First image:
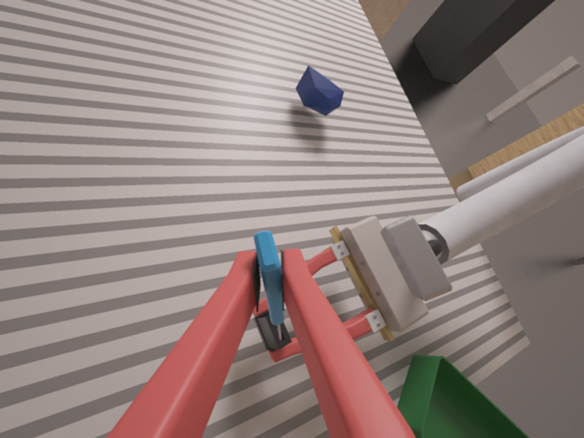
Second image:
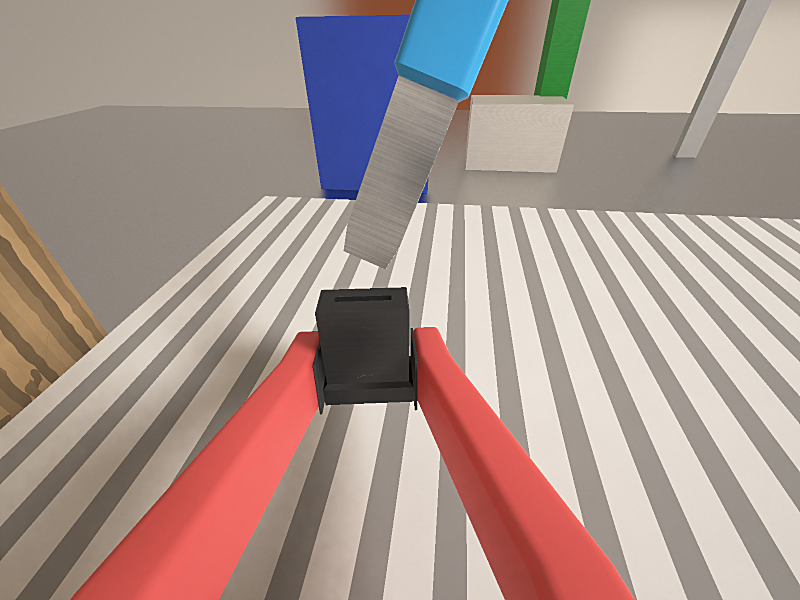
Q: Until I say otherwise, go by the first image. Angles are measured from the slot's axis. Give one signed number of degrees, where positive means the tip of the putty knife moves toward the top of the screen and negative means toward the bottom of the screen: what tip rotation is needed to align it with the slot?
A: 15

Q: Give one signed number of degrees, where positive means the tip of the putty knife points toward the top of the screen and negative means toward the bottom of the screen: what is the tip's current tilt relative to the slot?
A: -15

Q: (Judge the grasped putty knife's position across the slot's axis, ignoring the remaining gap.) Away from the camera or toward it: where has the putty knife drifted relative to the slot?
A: Toward it

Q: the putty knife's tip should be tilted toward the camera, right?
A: yes

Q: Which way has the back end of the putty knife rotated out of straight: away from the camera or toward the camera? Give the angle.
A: Toward the camera, 21°

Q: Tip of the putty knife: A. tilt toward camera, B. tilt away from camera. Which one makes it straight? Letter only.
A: A

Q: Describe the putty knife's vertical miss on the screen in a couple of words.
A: Too far down

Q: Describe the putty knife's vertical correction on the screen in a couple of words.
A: Move it up

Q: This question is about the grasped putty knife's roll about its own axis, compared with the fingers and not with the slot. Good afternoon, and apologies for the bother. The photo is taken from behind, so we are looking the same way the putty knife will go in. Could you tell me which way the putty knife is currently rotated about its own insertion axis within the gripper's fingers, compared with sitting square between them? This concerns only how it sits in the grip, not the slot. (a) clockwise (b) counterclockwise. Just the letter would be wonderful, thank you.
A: b

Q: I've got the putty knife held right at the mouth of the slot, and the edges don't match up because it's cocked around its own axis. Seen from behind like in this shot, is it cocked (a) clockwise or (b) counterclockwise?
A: a

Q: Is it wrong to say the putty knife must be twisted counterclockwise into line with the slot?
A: No

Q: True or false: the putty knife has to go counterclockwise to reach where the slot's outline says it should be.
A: True.
